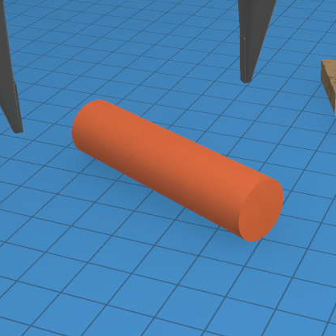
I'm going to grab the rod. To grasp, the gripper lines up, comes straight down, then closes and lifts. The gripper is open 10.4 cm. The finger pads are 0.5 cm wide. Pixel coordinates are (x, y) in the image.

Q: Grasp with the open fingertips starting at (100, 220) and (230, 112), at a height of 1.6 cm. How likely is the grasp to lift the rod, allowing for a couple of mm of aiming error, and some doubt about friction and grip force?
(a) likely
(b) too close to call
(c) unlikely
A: b
